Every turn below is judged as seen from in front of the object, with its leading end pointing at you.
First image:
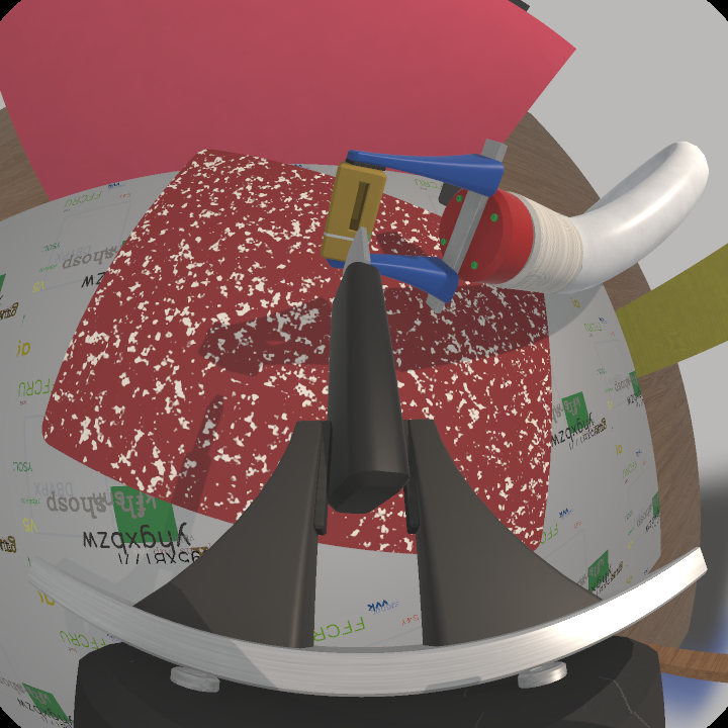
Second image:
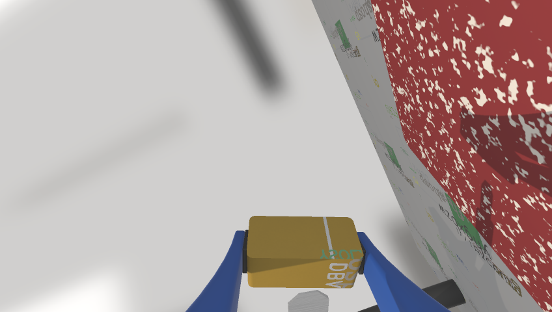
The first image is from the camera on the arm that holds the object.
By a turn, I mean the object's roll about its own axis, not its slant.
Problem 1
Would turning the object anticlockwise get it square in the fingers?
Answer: No
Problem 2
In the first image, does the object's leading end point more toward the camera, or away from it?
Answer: Away
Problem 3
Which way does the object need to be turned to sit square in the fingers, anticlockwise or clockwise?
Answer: Clockwise
